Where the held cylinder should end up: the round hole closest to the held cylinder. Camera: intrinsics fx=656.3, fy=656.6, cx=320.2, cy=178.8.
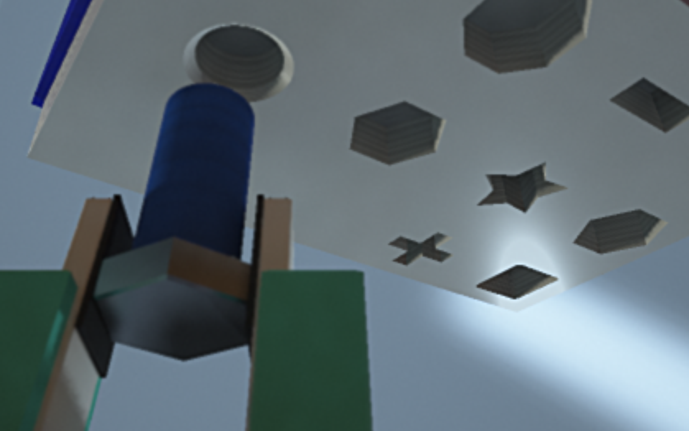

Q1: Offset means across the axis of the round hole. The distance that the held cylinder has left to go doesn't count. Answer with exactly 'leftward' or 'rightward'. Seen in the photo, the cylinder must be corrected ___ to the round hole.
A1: rightward
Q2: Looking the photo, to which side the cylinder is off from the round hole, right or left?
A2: Left
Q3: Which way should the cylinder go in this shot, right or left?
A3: It should go right.
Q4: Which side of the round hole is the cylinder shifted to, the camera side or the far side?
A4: The far side, 3.4 mm.
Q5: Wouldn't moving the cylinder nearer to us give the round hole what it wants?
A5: Yes
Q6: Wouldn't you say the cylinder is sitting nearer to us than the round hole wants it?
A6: No
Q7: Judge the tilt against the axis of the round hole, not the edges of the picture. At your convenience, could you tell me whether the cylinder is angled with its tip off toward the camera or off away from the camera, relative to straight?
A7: Away
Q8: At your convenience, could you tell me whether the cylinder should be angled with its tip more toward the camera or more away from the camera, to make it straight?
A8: Toward
